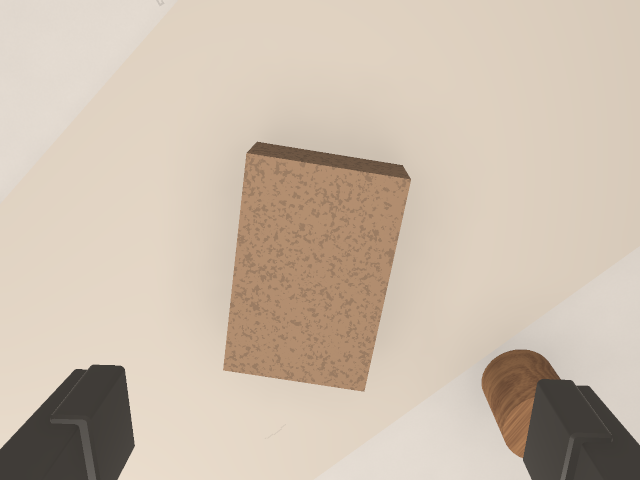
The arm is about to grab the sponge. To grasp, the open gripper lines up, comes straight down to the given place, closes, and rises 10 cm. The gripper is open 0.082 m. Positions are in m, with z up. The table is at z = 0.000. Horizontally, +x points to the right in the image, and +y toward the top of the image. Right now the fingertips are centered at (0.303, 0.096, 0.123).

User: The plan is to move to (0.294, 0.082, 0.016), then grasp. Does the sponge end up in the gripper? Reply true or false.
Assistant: true

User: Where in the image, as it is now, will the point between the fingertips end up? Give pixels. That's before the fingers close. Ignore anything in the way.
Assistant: (309, 270)
